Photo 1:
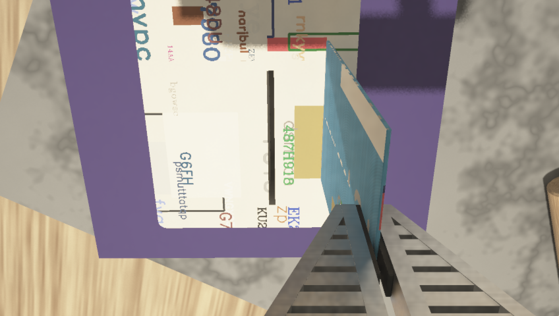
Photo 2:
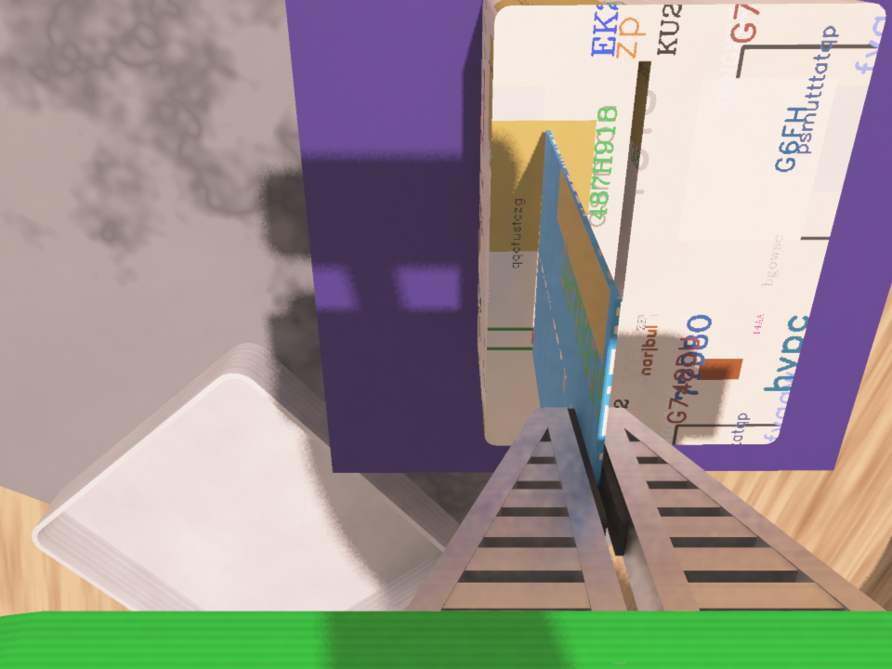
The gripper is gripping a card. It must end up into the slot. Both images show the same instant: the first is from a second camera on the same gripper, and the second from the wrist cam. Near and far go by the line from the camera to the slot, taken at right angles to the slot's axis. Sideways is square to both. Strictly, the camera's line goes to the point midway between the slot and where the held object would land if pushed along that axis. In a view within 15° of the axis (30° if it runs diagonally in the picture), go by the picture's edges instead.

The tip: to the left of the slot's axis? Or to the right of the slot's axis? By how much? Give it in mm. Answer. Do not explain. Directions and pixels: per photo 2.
Left, 23 mm

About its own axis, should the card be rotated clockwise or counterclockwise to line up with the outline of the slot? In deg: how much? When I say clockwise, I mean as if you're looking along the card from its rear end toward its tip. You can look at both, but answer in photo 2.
0 degrees

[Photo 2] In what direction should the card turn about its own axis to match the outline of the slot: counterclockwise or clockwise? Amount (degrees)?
0 degrees

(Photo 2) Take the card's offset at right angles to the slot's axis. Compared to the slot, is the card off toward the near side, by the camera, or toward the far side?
Toward the far side, 2 mm.

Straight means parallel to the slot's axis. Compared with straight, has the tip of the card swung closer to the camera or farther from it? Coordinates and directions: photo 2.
farther

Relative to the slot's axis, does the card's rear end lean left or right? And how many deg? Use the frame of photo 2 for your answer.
Left, 1 degree

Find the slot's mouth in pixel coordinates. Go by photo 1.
(271,141)

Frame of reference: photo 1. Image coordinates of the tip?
(324,114)

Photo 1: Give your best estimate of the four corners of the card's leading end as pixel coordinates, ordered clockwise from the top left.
(326,44), (328,44), (323,176), (320,176)

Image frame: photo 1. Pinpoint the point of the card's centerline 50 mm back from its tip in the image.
(346,174)

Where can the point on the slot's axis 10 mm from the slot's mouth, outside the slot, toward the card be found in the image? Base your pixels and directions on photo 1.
(270,151)

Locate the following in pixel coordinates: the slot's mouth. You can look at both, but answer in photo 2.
(629,191)

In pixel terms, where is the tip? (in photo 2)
(540,249)

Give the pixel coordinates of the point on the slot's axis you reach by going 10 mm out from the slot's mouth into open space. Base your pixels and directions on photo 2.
(640,205)

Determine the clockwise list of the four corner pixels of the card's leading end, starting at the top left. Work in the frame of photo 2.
(545,136), (549,136), (536,347), (532,347)

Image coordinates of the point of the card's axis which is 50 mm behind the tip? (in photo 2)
(564,355)

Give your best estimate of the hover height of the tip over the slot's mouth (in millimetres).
4 mm

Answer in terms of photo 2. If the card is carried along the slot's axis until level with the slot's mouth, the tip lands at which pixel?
(538,242)

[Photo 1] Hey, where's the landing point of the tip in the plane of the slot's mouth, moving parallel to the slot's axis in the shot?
(323,111)
